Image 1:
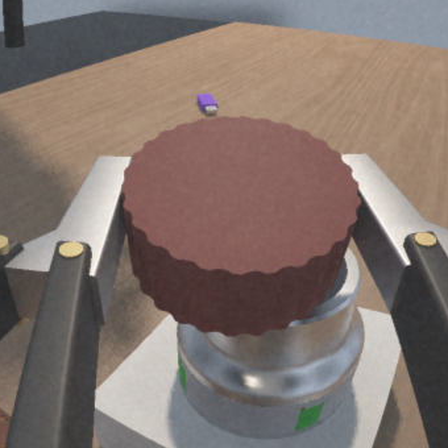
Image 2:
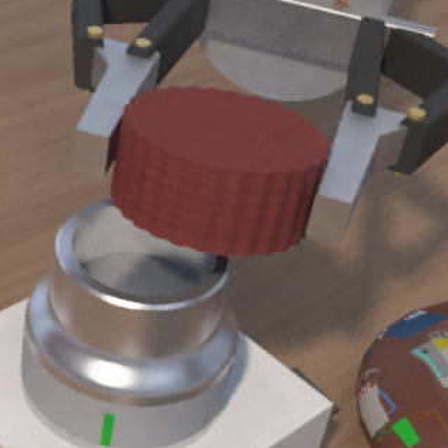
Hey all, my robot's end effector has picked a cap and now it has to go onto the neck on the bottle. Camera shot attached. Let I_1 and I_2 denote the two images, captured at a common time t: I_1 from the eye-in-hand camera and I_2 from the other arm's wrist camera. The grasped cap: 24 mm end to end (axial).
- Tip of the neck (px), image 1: (280, 263)
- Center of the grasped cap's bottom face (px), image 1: (235, 247)
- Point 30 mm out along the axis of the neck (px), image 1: (290, 180)
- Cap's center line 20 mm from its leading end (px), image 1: (240, 193)
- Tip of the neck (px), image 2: (143, 248)
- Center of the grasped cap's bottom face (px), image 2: (209, 206)
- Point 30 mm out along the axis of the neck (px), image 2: (157, 162)
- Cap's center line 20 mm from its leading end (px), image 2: (223, 141)
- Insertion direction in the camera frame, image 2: [-0.10, 0.75, 0.66]
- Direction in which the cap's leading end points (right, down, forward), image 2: [-0.15, 0.85, 0.51]
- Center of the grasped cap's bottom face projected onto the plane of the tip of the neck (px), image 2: (201, 244)
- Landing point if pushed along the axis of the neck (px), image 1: (233, 284)
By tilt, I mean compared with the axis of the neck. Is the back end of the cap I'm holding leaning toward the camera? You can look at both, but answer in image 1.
Yes.
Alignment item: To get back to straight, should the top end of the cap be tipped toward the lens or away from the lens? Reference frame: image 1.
The top end should be tipped 10° away from the lens.
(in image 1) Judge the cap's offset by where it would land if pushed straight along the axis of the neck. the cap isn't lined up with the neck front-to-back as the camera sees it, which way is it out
forward, toward the camera
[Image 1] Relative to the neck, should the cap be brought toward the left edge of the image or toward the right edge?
It should be brought toward the right edge.
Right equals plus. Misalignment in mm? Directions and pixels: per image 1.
-13.4 mm
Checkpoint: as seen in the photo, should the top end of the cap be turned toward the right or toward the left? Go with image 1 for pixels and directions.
left
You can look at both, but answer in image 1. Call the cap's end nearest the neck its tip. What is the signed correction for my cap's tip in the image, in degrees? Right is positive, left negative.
2°
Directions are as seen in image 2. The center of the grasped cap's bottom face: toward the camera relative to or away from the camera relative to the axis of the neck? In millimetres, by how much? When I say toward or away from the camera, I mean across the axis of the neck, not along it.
Away, 6.2 mm
